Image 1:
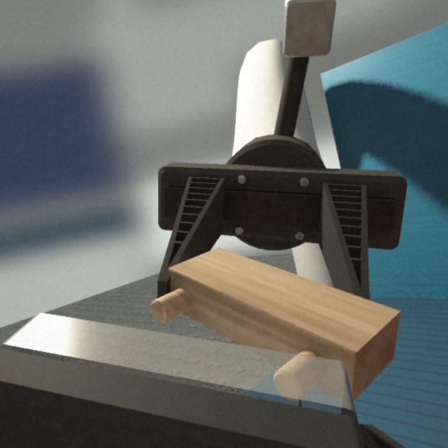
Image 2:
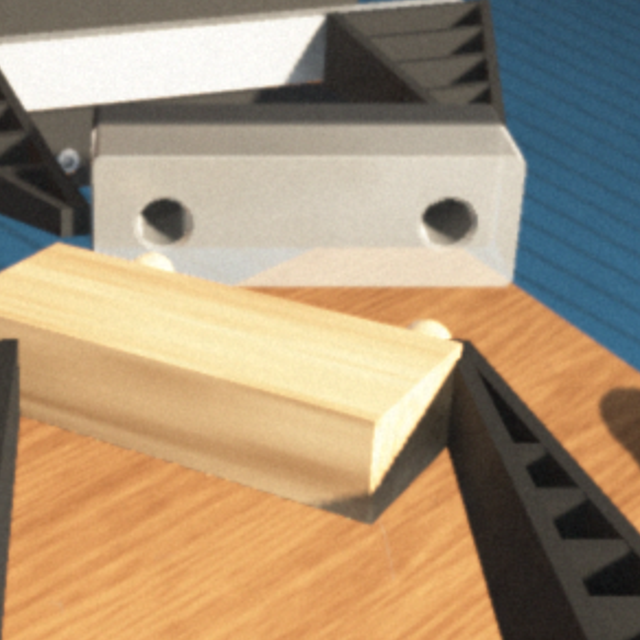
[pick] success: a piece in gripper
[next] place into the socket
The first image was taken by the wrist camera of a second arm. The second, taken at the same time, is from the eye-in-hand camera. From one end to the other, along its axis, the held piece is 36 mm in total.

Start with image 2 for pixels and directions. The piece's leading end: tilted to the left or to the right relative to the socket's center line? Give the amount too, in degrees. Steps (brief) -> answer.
Leading end at [287, 306]
30 mm back along its center line: [175, 387]
If it were straight, that would be at [310, 419]
The difference has a component of 125.0 px to the left
At about 8.27 px/mm, that's 125.0 / 8.27 = 15.1 mm
Its back end leans asin(15.1 / 30) = 30° that way, so its leading end points to the right
Answer: 30° right

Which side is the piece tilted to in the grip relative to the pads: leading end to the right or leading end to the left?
Right

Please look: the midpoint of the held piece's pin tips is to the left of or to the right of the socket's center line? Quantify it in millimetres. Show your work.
Leading end at [287, 306], socket at [305, 224]
Gap along the axis ≈ 20.3 mm
Pushed straight in, it lands at [274, 244]
Its miss has a component of 34.4 px to the left
Scale that way ≈ 6.87 px/mm
Offset = 34.4 / 6.87 = 5.0 mm
Answer: 5.0 mm left

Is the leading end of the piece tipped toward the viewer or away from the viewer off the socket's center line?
Away

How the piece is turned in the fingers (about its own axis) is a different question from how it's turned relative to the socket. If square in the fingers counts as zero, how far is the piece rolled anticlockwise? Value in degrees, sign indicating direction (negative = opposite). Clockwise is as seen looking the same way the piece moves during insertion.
-1
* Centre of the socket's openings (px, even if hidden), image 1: [174, 379]
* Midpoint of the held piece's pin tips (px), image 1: [211, 344]
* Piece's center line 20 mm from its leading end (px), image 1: [260, 314]
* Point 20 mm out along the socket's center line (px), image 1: [194, 330]
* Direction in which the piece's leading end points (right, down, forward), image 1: [-0.76, 0.21, -0.62]
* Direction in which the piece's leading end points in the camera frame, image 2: [0.53, -0.33, 0.78]
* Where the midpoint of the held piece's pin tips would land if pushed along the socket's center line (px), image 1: [195, 397]

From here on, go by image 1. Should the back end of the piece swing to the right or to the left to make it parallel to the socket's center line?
Left

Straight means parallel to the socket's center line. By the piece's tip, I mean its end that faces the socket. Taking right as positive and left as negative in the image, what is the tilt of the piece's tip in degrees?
-30°
